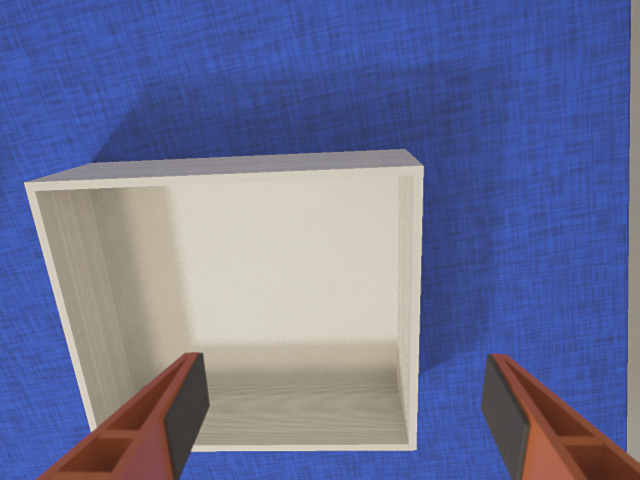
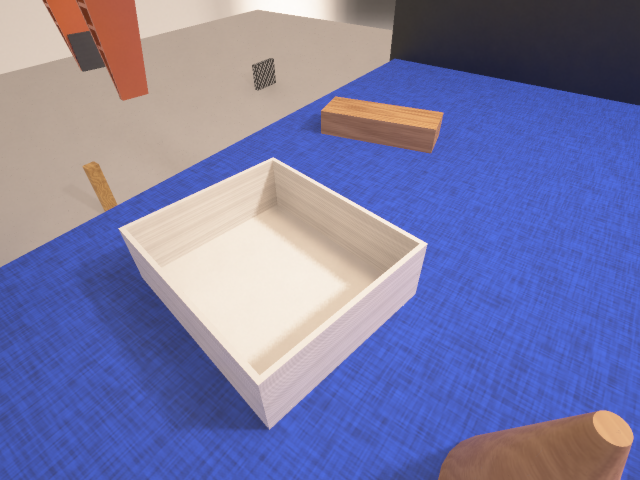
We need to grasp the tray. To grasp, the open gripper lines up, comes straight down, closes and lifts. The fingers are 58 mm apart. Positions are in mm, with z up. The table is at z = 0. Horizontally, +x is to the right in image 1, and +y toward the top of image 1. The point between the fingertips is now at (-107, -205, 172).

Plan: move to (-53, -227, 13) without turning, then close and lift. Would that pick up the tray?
Yes
